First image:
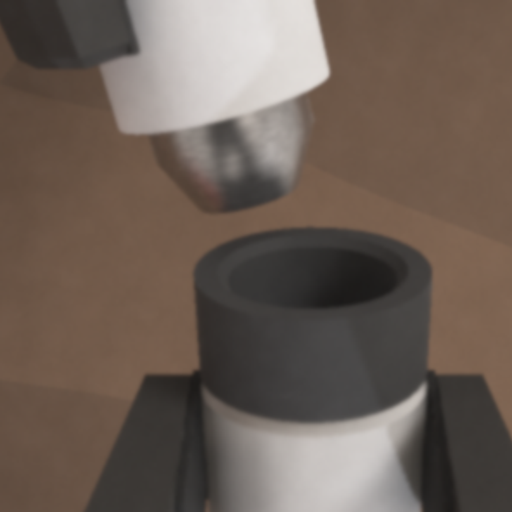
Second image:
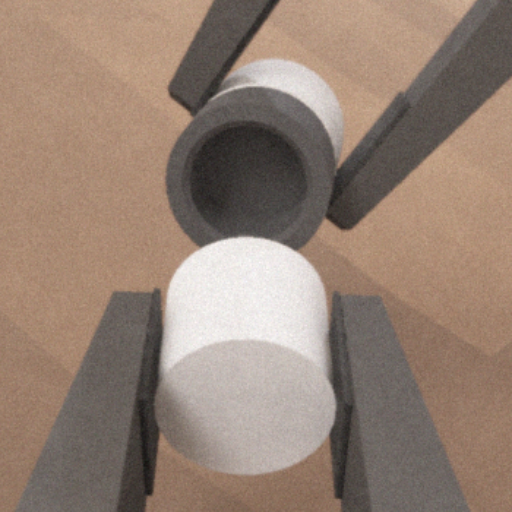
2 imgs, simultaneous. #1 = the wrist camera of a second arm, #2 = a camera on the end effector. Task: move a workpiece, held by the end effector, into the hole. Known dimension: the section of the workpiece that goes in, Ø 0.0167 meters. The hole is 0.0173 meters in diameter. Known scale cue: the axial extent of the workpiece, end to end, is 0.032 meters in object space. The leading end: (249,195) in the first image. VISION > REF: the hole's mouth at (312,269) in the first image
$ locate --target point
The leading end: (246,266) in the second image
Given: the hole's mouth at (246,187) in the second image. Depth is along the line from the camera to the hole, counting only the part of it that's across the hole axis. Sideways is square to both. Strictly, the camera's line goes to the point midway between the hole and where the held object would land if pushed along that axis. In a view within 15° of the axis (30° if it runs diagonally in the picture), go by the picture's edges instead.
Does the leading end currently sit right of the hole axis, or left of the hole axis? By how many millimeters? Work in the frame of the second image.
Right, 5 mm
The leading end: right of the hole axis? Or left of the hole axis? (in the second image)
Right
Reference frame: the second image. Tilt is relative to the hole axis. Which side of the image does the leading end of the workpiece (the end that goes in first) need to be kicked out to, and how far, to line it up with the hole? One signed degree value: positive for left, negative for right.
-12°
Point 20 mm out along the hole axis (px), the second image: (223,235)
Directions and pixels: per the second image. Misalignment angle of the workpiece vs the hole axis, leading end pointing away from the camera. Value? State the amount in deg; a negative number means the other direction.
-7
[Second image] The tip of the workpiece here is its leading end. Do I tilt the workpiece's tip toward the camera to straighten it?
No.
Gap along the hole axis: 5 mm
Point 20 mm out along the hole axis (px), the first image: (311,63)
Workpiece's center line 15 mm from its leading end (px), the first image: (209,47)
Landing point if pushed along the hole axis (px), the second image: (252,253)
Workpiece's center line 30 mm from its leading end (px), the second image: (245,402)
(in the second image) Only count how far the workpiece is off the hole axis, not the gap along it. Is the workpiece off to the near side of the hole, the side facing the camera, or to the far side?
far
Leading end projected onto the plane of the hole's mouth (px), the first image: (250,241)
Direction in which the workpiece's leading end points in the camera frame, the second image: [0.01, -0.64, 0.77]
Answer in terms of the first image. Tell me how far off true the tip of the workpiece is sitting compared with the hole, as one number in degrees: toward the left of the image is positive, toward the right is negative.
-13°
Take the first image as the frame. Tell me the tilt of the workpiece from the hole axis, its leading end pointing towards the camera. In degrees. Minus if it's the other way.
+5
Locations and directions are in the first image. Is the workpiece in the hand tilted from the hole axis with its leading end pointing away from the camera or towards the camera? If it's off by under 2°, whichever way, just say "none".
Towards
